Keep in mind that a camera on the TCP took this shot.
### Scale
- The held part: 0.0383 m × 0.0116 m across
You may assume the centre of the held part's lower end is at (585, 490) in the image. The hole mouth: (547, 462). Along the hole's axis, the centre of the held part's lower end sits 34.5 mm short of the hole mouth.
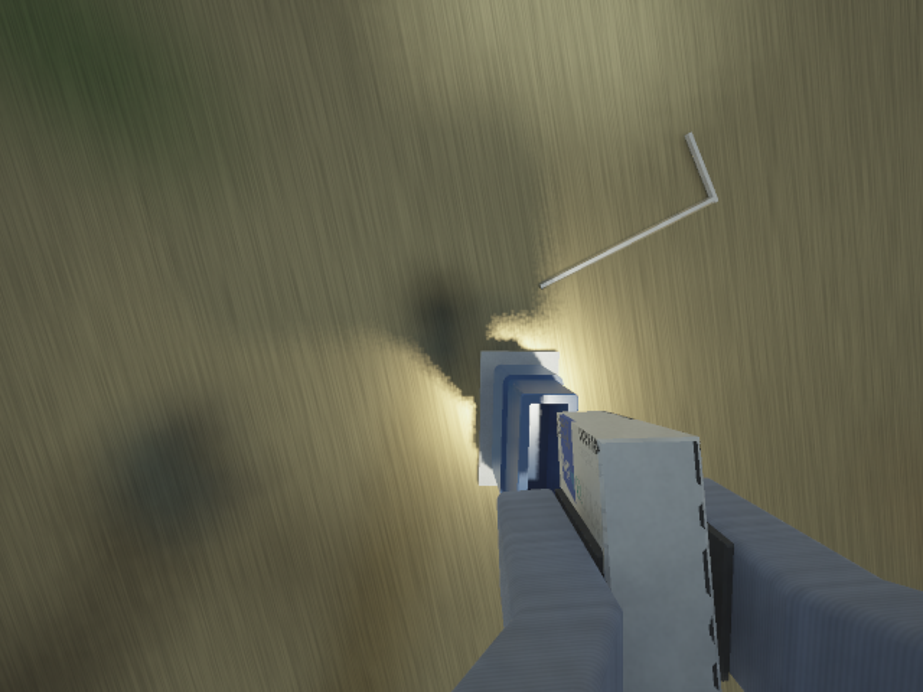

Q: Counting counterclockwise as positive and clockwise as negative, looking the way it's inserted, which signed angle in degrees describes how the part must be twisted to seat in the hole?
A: -3°
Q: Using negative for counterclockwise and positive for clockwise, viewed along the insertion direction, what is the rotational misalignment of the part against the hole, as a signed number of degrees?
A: -3°
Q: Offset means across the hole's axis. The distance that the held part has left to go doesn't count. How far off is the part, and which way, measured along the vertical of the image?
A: 6.6 mm toward the top
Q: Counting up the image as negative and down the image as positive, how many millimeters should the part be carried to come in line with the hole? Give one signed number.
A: +6.6 mm
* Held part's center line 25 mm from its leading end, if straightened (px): (632, 552)
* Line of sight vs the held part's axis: 16°
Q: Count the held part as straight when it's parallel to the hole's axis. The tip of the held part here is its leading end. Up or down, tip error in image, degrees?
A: Down 12°
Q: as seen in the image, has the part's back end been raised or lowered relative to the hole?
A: it's been raised.
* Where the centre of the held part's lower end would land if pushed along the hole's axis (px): (548, 442)
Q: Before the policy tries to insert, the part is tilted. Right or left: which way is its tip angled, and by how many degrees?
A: Right, 11 degrees
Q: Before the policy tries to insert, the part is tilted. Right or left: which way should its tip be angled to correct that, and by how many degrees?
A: Left, 11 degrees
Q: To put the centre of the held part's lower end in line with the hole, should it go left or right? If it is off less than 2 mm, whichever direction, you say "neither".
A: neither
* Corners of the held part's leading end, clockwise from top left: (558, 413), (602, 412), (613, 571), (567, 570)
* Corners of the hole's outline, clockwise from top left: (530, 403), (568, 403), (563, 518), (526, 519)
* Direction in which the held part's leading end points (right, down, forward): [0.13, 0.08, 0.99]
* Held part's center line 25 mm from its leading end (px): (606, 524)
